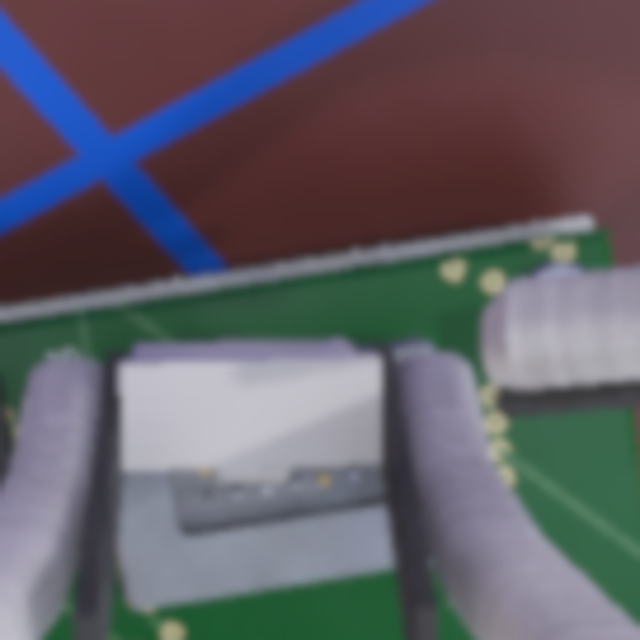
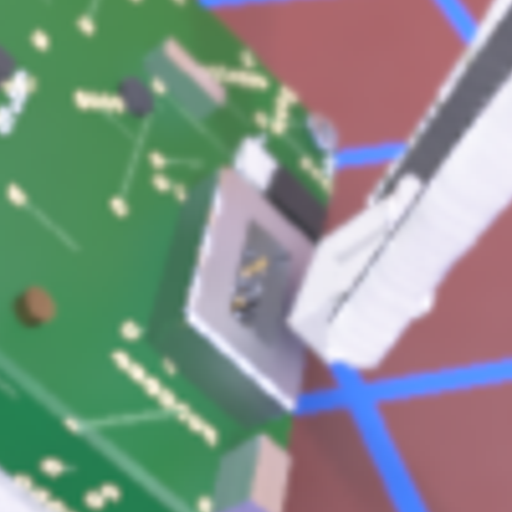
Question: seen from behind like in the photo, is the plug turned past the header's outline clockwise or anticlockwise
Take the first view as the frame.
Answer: clockwise
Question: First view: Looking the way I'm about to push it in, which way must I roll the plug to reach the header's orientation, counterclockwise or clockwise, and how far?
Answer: Counterclockwise, 8.0°.
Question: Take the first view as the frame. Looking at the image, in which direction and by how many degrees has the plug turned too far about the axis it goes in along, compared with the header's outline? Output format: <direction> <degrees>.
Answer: clockwise 8.0
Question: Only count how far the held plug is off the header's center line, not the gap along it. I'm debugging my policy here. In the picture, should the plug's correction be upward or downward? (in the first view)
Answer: Downward
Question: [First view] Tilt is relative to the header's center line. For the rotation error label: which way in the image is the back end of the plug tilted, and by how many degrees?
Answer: Right, 2.2°
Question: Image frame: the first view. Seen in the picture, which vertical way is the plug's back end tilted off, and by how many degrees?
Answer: Down, 3.8°
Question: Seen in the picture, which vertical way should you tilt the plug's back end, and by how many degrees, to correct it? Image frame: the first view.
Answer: Up, 3.8°
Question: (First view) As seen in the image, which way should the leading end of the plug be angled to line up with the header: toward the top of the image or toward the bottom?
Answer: bottom
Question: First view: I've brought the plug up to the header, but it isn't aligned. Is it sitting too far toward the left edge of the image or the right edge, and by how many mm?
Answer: The left edge, 3.2 mm
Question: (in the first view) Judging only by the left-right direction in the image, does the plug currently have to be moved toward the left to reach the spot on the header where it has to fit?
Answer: No
